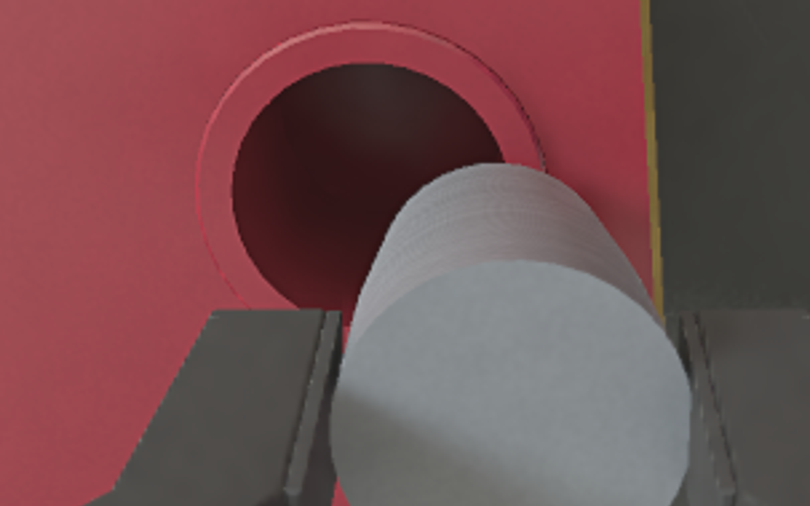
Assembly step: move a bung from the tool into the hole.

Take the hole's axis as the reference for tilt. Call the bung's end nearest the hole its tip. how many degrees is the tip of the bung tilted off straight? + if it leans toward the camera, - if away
-2°

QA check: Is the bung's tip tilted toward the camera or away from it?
The tip is tilted 2° away from the camera.

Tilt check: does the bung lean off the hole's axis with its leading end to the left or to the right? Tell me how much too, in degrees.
2 degrees left

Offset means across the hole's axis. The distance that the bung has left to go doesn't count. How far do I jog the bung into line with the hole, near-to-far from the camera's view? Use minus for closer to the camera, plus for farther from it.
-5 mm

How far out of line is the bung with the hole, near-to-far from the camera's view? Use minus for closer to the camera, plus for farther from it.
+5 mm

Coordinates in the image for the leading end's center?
[495, 276]

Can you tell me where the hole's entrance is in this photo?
[371, 200]

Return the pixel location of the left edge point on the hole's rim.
[231, 182]

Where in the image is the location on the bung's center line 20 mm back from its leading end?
[504, 358]

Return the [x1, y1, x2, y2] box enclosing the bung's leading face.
[379, 163, 611, 382]

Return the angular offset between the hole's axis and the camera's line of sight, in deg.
19

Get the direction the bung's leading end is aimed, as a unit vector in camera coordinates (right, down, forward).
[-0.04, -0.38, 0.92]

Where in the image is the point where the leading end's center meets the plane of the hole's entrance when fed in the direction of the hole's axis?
[496, 266]

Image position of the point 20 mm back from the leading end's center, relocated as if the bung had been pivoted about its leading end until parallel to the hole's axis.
[494, 364]
